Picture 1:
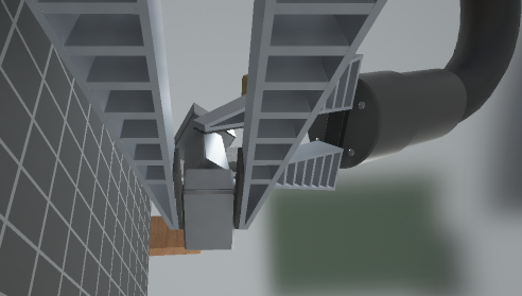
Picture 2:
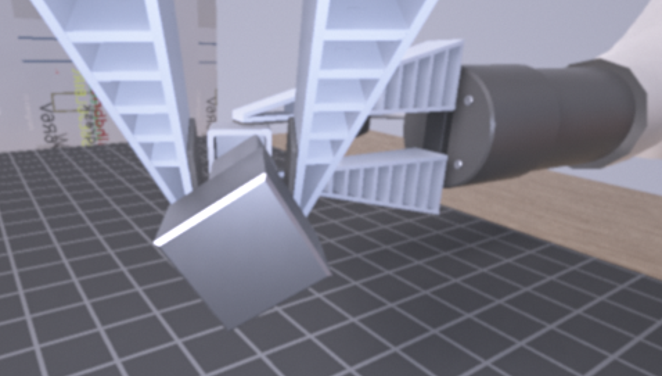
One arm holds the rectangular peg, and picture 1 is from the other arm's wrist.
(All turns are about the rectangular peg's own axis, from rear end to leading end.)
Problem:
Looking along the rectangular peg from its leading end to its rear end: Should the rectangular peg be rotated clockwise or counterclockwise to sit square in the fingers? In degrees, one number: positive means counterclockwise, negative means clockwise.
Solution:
32
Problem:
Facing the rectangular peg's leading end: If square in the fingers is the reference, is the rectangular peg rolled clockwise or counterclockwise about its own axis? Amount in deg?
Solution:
clockwise, 32°
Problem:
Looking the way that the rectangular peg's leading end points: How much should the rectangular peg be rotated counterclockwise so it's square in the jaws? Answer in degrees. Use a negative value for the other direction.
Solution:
-32
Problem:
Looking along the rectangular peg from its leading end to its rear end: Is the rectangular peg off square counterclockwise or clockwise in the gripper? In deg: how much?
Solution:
clockwise, 32°
